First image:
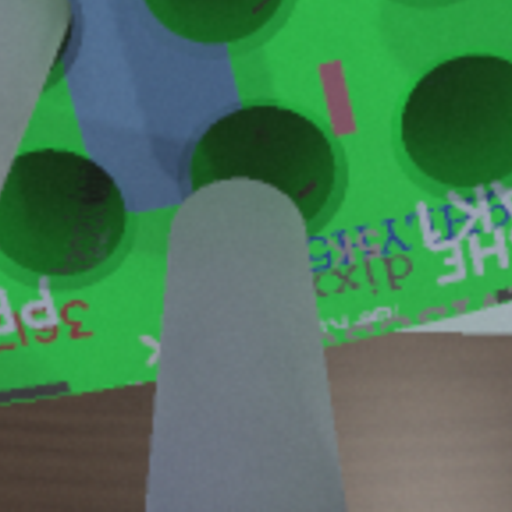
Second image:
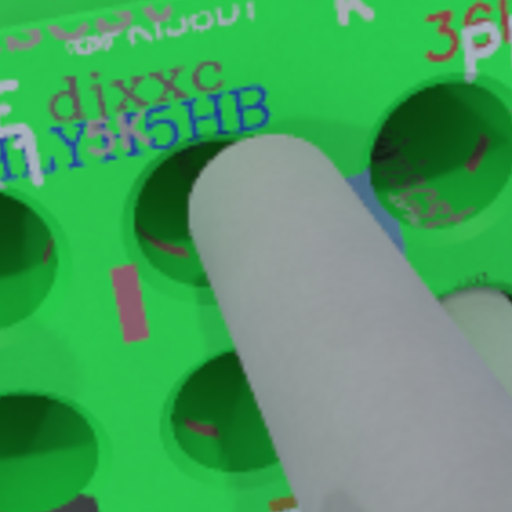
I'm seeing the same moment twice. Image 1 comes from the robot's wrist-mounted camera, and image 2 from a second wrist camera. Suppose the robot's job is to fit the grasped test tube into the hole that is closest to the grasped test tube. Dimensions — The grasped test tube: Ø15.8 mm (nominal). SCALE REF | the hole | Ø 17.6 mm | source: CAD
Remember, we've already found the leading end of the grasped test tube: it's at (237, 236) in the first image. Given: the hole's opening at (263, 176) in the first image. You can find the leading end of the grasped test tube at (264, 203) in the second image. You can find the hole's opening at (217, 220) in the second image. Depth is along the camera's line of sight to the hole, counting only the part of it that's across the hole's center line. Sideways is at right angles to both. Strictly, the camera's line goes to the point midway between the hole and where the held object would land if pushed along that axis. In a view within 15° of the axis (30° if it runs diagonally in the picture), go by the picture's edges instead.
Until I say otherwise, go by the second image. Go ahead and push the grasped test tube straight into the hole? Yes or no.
No. Shift the grasped test tube 5.0 mm to the left and 2.7 mm away from the viewer. Then guide it straight in.
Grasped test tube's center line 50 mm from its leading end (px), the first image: (244, 474)
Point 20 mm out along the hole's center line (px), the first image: (268, 245)
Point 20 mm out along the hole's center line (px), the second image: (255, 302)
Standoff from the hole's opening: 7.2 mm
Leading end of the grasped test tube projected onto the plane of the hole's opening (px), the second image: (250, 178)
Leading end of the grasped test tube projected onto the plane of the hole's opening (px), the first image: (237, 212)
